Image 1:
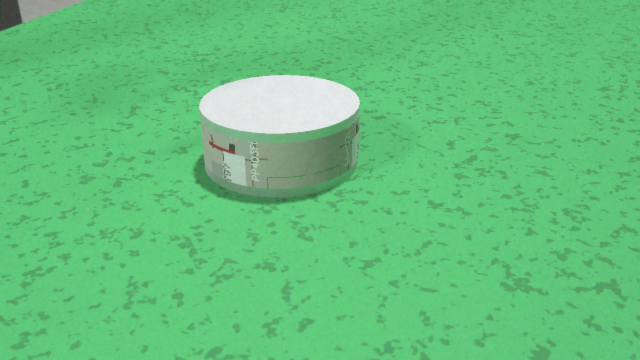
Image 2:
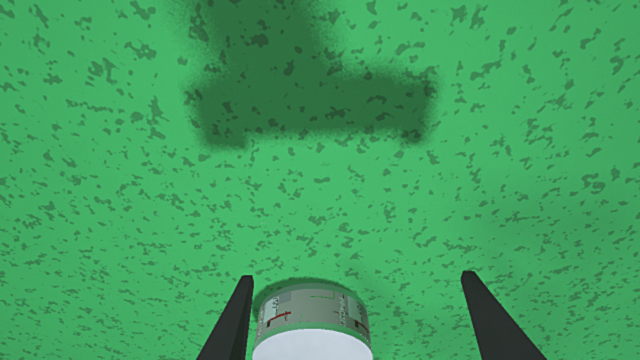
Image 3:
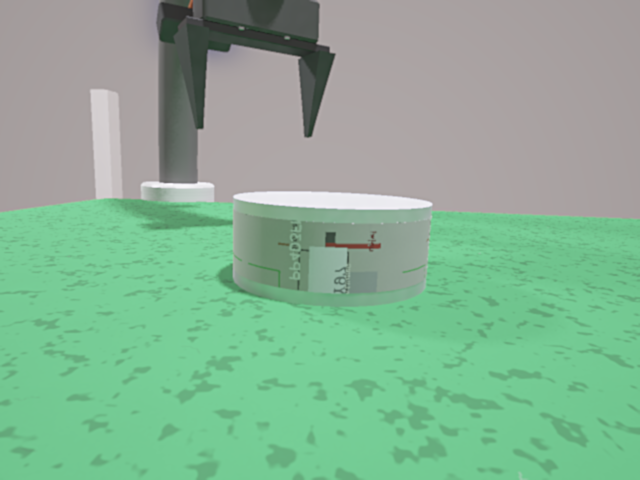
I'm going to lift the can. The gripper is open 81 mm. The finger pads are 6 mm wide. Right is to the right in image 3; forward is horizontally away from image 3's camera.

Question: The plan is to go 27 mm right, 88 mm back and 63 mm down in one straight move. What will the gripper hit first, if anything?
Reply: Nothing
